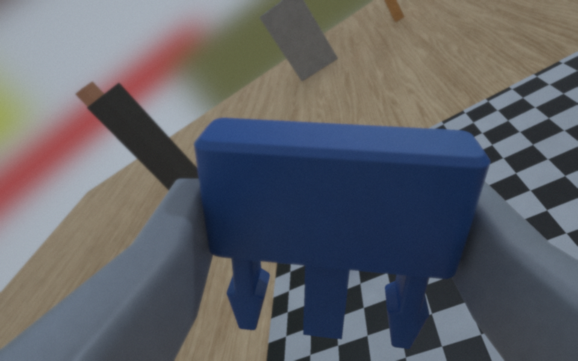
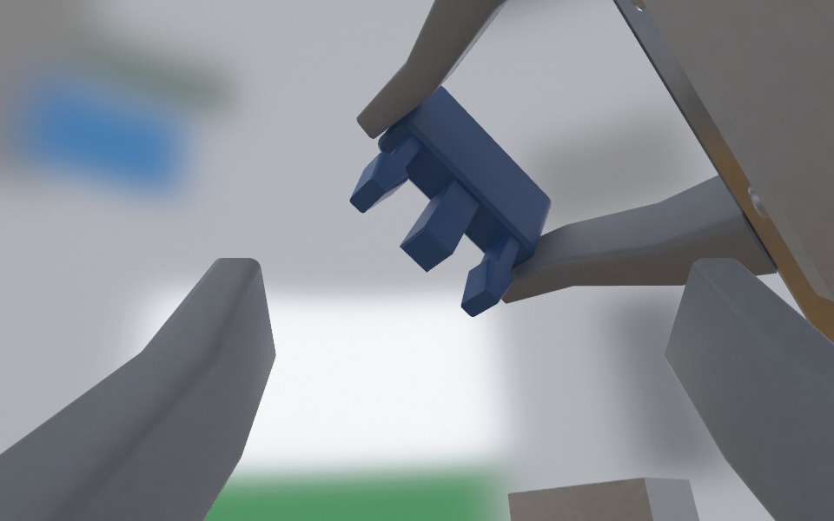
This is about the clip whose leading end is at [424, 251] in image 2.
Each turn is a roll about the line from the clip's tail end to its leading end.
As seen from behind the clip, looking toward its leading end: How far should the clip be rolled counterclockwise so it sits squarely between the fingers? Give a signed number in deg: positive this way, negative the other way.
8

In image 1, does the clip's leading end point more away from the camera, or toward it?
Away

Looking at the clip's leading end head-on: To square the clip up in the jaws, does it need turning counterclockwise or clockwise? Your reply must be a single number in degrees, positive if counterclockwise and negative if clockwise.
-8

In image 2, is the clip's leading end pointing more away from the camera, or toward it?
Toward
